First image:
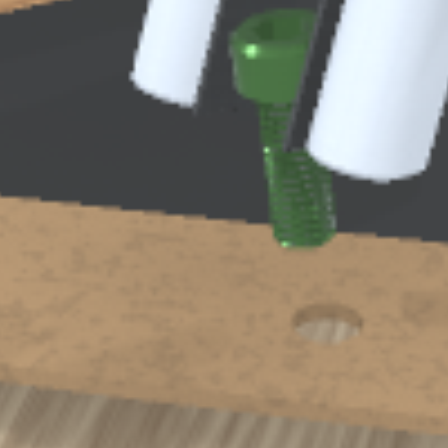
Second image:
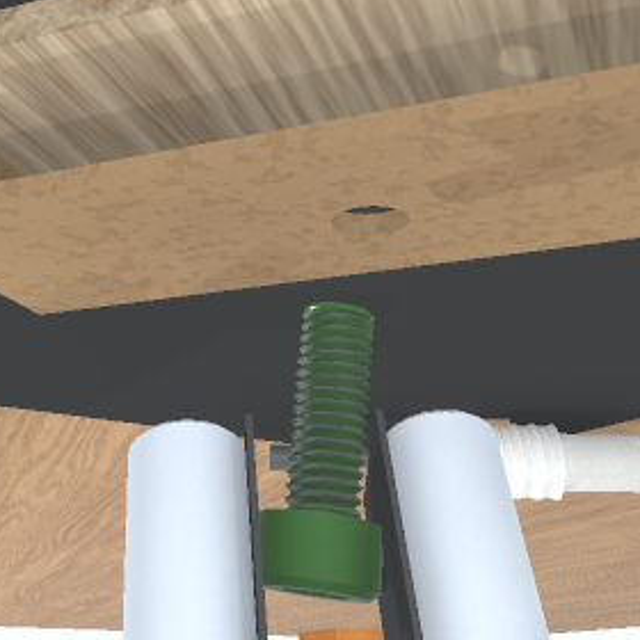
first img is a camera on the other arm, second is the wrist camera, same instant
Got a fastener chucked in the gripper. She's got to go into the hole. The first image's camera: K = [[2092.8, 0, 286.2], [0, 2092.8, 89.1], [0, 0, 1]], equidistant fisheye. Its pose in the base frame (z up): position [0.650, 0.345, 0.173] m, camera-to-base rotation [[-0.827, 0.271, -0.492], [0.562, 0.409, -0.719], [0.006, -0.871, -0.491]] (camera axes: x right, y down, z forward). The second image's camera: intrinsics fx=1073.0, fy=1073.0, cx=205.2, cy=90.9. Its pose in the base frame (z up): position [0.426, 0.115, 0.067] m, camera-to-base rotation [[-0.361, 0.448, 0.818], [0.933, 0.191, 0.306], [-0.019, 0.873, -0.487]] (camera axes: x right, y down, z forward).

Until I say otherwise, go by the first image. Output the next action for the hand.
Swing the fastener's rear end 6 degrees right and 3 degrees toward the camera, pivoting on its leading end. Move the fastener 3.0 mm right and 3.0 mm toward the camera. Then guide it straight in.
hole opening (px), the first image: (327, 322)
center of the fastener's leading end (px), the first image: (305, 234)
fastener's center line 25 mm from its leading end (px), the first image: (284, 51)
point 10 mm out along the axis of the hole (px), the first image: (328, 255)
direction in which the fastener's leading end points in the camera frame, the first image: [0.10, 0.89, 0.44]
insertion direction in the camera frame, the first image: [-0.01, 0.87, 0.49]
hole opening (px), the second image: (370, 221)
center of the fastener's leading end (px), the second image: (338, 312)
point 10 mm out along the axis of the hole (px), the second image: (375, 306)
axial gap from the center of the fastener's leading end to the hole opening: 11.1 mm
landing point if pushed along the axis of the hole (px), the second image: (334, 217)
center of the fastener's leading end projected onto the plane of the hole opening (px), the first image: (304, 307)
